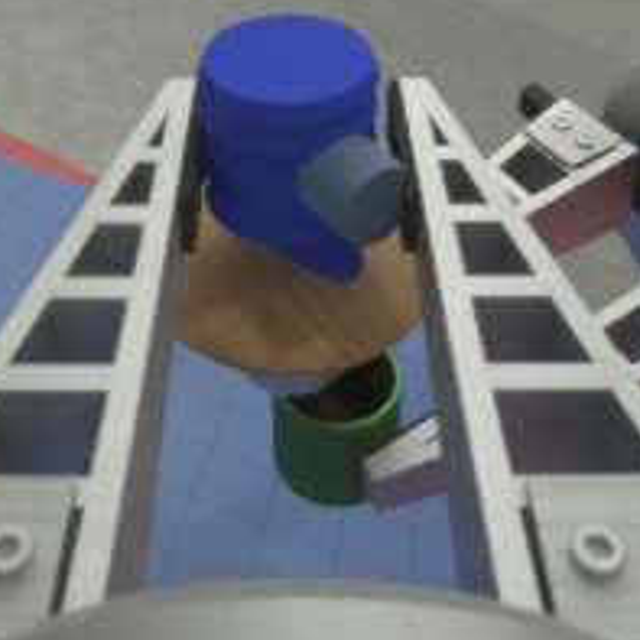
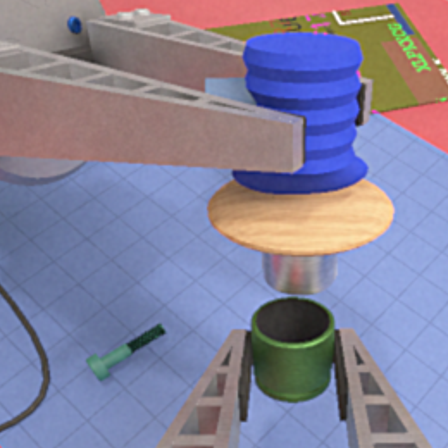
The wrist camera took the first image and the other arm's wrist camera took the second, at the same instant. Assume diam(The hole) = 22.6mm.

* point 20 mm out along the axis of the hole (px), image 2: (293, 262)
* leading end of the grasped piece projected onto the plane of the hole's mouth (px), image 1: (292, 385)
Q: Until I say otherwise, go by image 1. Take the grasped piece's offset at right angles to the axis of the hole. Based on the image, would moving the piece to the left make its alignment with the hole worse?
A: Yes
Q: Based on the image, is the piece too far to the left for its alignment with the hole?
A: Yes
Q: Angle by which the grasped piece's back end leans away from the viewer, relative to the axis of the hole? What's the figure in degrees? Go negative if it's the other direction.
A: 0
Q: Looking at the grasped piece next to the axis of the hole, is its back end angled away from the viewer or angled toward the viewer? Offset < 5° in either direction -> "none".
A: none
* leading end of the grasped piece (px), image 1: (291, 348)
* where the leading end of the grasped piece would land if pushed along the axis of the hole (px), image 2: (299, 302)
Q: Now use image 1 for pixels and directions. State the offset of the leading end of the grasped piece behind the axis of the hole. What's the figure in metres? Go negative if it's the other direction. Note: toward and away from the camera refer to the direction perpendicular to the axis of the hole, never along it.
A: -0.0028
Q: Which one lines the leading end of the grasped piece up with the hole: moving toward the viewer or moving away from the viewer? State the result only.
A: away
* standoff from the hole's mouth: 0.0100 m
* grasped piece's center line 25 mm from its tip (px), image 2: (300, 198)
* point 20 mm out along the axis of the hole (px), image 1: (338, 298)
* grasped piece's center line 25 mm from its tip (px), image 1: (290, 246)
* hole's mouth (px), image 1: (337, 374)
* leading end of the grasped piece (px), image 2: (299, 275)
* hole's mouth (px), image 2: (293, 319)
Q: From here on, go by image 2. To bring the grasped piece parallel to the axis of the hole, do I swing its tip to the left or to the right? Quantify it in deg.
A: 0°
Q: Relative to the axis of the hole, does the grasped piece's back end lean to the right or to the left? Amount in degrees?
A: 0°
